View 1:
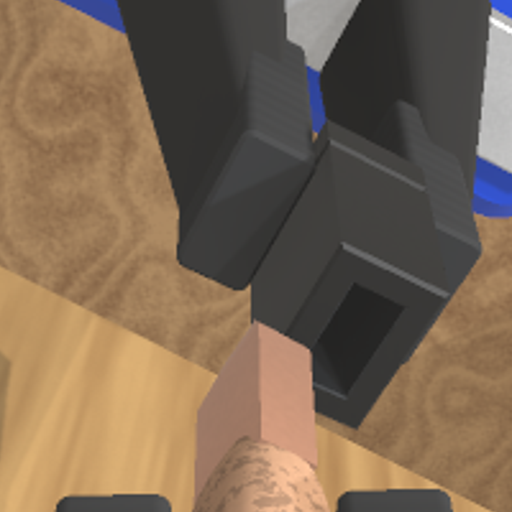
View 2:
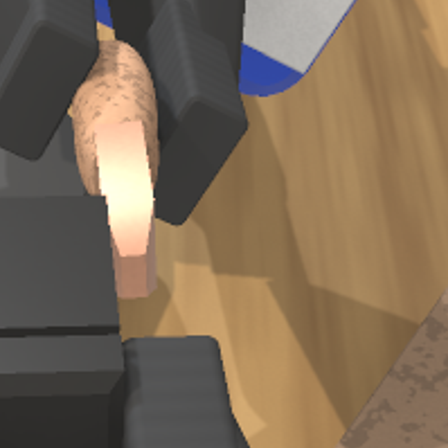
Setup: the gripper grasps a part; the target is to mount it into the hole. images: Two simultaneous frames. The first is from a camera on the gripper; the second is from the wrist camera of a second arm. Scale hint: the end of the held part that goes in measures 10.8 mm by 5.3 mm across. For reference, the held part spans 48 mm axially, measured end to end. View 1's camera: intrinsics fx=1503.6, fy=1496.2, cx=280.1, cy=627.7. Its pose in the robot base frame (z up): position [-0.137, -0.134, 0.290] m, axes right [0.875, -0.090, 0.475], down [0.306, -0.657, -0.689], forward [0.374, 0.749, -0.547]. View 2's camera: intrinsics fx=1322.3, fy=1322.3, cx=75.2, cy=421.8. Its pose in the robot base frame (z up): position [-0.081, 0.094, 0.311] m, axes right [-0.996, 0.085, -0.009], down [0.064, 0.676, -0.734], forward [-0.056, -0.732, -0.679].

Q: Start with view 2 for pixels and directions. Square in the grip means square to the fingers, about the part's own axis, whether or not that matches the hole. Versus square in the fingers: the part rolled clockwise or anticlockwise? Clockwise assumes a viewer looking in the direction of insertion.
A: clockwise
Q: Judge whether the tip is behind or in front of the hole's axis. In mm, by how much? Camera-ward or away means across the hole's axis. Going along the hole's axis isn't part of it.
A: 3.6 mm behind
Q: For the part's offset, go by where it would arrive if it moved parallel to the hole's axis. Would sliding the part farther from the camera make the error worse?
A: Yes
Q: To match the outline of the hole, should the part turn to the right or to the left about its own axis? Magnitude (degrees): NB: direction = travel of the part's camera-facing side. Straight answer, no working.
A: 3° right
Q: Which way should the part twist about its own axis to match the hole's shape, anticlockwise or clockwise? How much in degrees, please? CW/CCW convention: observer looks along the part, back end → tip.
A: 3° anticlockwise
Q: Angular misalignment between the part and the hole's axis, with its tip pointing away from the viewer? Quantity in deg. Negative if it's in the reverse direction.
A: -1
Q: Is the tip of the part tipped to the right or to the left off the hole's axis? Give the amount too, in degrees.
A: 0°
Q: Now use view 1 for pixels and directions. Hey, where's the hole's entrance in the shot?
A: (349, 342)
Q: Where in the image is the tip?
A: (252, 346)
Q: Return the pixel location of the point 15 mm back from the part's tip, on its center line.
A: (253, 441)
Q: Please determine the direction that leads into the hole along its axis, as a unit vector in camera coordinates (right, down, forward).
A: [-0.03, -0.67, 0.74]
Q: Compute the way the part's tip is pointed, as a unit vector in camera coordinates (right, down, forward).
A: [-0.02, -0.68, 0.74]
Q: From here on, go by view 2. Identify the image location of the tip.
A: (134, 276)
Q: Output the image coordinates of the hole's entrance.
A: (46, 271)
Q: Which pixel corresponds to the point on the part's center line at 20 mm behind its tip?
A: (121, 178)
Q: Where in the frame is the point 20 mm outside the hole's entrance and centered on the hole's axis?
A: (42, 168)
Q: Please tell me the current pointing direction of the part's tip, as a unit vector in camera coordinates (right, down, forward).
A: [0.03, 0.64, -0.77]
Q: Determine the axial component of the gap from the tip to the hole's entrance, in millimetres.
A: 3.0
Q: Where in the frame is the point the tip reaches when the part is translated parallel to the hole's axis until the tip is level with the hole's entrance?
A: (136, 294)
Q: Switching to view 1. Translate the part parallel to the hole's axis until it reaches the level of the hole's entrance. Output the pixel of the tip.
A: (251, 329)
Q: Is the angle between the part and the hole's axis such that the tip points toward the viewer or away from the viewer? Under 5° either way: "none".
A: none
